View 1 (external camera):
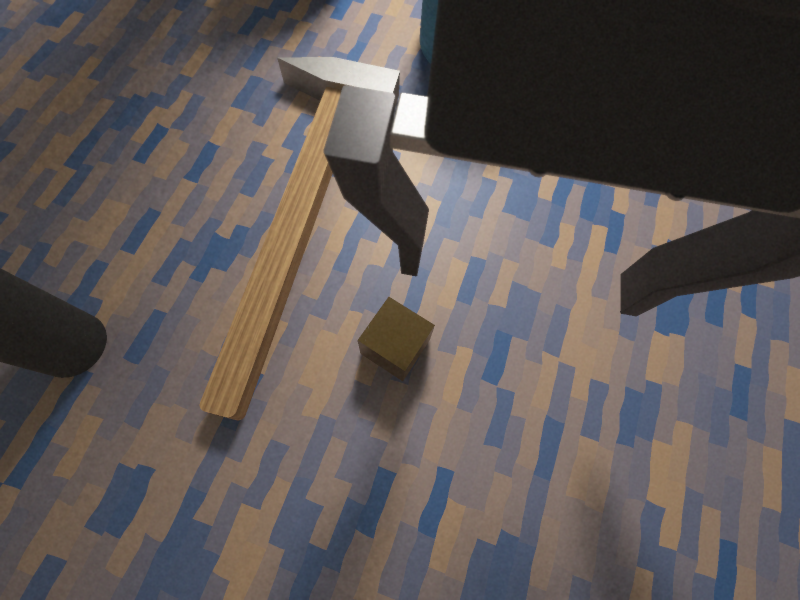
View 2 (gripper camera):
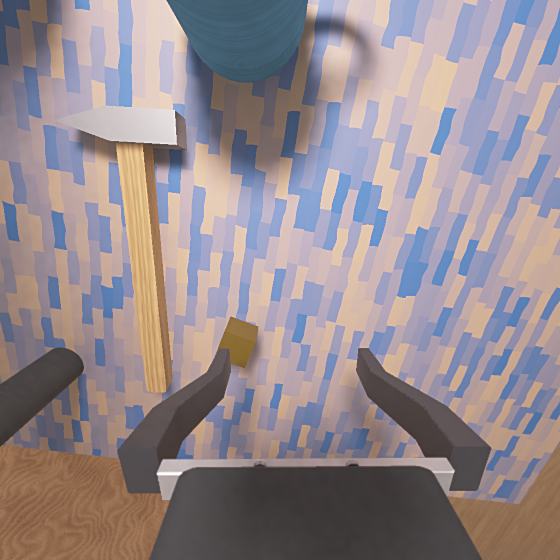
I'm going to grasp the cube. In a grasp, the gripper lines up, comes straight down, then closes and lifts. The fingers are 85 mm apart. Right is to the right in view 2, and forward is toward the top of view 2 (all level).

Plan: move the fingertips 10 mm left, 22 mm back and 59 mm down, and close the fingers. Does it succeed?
No.
